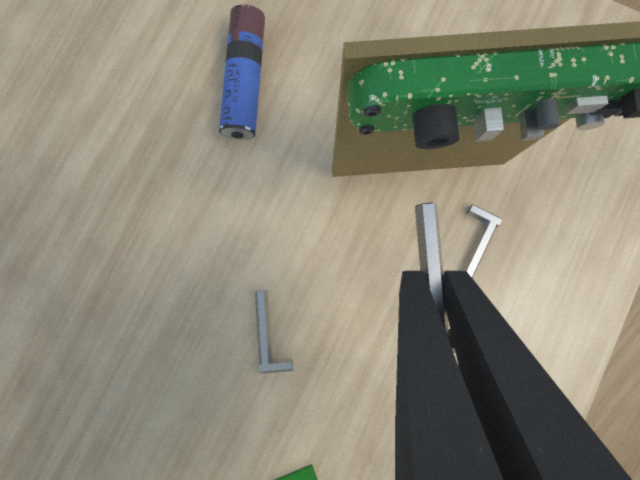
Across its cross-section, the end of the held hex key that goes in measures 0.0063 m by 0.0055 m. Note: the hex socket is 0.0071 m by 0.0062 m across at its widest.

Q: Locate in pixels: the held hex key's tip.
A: [425, 204]

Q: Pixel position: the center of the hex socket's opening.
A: [437, 142]

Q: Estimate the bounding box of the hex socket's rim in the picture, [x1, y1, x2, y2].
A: [424, 138, 449, 146]

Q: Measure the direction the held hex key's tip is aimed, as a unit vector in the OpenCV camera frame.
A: [-0.06, -0.99, 0.12]

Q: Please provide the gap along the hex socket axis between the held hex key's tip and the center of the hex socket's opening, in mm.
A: 17 mm

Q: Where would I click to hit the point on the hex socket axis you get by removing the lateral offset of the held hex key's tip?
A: [443, 202]

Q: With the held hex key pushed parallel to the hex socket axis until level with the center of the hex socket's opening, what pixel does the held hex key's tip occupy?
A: [419, 145]

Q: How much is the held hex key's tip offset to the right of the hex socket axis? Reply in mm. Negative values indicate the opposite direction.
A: -5

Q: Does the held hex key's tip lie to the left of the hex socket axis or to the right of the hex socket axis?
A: Left

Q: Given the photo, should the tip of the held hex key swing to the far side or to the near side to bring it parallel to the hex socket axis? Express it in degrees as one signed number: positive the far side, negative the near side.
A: -0.8
